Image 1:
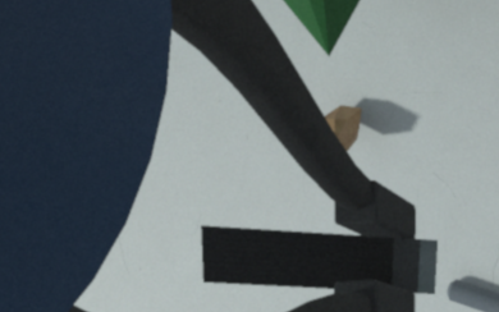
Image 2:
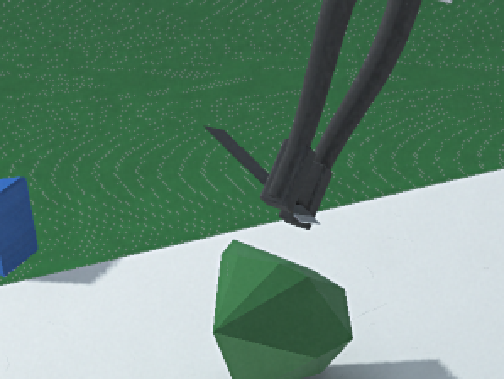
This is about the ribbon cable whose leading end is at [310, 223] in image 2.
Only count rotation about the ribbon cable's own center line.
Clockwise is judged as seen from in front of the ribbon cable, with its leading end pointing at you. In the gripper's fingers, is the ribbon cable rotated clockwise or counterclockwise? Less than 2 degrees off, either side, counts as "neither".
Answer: Counterclockwise
